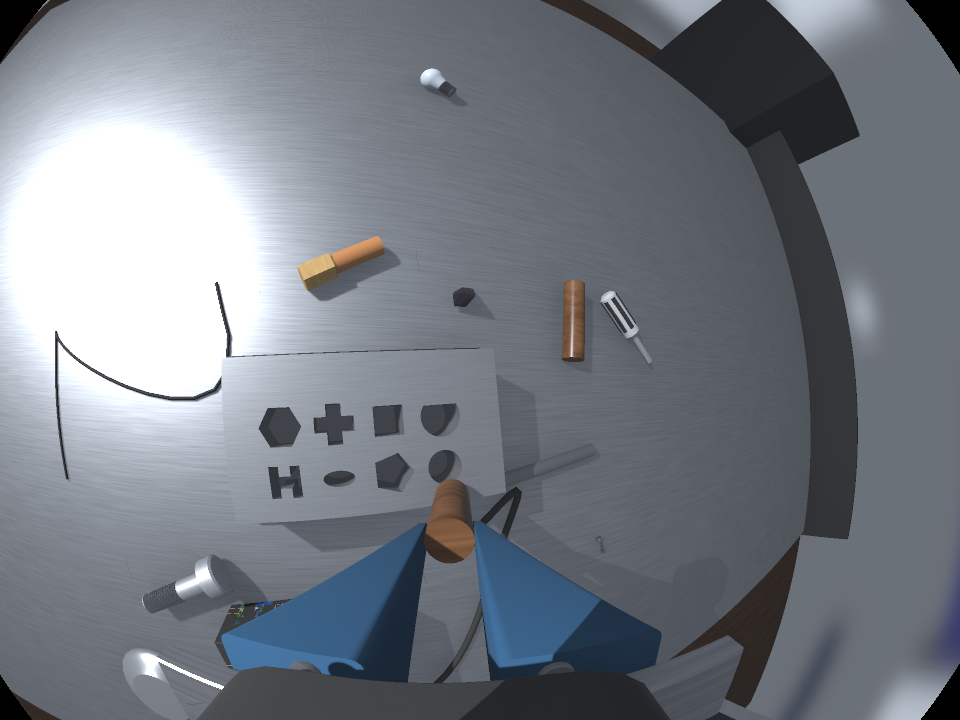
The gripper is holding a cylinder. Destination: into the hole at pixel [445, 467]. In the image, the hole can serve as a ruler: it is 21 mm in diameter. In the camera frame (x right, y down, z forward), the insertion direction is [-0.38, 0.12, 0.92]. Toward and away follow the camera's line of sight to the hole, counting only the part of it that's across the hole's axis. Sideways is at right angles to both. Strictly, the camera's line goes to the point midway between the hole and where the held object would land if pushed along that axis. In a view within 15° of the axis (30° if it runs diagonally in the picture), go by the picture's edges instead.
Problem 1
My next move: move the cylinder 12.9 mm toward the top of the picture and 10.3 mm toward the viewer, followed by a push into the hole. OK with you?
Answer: No. Swing the cylinder's rear end 12° toward the top of the picture and 16° away from the viewer, pivoting on its tip. Then make that move, and guide it straight in.

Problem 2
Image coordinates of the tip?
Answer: (452, 495)

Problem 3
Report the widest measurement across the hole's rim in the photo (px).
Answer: 35 px

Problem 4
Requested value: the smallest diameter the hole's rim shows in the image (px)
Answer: 33 px

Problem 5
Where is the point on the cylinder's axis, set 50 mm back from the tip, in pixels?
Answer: (450, 523)

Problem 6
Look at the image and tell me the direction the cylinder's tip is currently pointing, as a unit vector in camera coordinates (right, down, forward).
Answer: [-0.05, 0.10, 0.99]

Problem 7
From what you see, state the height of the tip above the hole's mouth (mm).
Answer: 6.0 mm

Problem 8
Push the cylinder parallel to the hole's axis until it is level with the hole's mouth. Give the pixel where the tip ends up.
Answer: (449, 493)

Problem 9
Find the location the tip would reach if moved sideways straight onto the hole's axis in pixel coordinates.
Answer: (448, 468)

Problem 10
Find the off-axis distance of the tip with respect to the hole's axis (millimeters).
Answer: 16.5 mm
